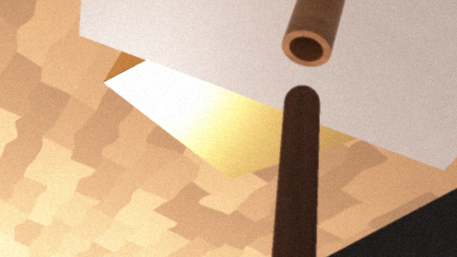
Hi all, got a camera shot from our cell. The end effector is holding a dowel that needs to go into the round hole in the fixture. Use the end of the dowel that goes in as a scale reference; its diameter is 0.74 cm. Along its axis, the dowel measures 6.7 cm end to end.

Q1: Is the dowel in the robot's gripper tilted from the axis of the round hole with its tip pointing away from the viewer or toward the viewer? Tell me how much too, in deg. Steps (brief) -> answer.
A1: If it were straight, the dowel would be seen about 51° from end-on
It's seen about 49° from end-on
Its back end leans 51 - 49 = 2° toward the viewer, so its tip points away from the viewer
=> 2 degrees away

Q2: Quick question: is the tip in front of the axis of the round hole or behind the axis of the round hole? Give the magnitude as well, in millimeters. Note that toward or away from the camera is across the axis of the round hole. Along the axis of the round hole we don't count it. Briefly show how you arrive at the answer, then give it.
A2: Tip at (302, 89), round hole at (306, 49)
Gap along the axis ≈ 9.3 mm
Pushed straight in, it lands at (312, 57)
Its miss has a component of 6.4 px away from the viewer
Scale that way ≈ 3.12 px/mm
Offset = 6.4 / 3.12 = 2.1 mm
=> 2.1 mm behind

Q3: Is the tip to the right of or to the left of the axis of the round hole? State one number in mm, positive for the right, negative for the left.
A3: 1.8

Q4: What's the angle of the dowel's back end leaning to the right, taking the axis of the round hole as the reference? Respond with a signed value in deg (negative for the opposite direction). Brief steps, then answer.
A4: Tip at (302, 89)
30 mm back along its center line: (295, 221)
If it were straight, that would be at (264, 219)
The difference has a component of 30.4 px to the right
At about 5.81 px/mm, that's 30.4 / 5.81 = 5.2 mm
Its back end leans asin(5.2 / 30) = 10° that way, so its tip points to the left
=> 10
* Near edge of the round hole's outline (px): (309, 37)
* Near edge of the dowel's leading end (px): (304, 84)
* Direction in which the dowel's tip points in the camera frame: [0.00, -0.69, 0.72]
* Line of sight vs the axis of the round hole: 47 degrees
